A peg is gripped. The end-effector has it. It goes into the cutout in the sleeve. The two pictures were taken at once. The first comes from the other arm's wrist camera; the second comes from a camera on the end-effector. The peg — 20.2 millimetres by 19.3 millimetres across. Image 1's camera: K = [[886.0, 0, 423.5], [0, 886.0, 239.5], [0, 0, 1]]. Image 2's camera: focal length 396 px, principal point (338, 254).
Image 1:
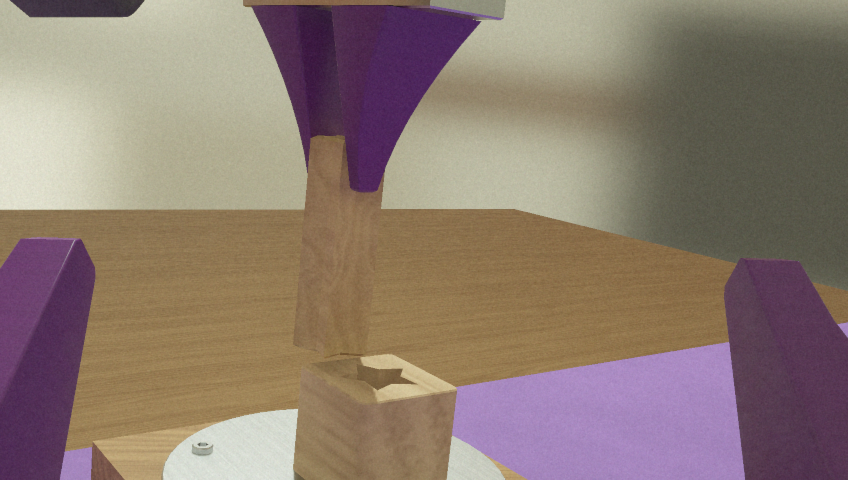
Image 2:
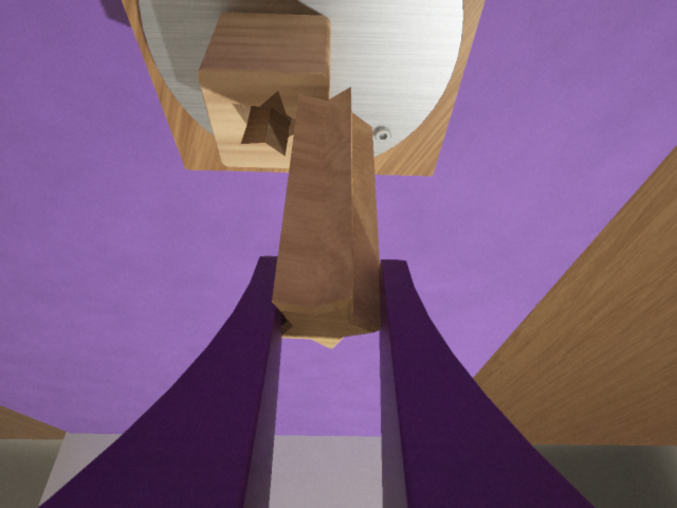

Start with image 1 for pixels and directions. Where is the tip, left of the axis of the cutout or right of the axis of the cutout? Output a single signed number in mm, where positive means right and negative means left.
-13.3
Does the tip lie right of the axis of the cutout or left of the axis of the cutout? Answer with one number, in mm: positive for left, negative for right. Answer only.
13.3
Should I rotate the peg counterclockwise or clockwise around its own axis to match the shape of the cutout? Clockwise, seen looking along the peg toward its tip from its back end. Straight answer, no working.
counterclockwise
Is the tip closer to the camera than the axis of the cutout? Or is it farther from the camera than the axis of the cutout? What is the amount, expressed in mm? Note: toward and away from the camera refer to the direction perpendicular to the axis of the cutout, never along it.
11.0 mm farther
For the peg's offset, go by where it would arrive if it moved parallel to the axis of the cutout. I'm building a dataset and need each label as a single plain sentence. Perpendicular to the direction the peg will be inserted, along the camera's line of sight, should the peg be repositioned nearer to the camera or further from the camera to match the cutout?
It should be repositioned nearer to the camera.
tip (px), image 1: (331, 349)
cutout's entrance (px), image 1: (378, 376)
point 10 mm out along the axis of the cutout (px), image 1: (382, 340)
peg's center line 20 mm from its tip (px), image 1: (338, 278)
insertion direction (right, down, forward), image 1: [-0.11, 0.98, 0.17]
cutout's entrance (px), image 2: (269, 125)
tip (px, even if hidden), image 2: (331, 118)
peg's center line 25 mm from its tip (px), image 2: (328, 189)
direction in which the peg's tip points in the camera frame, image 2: [0.02, -0.81, 0.59]
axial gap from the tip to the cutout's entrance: 3.0 mm
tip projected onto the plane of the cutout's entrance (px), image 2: (331, 111)
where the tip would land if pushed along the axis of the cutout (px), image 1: (330, 359)
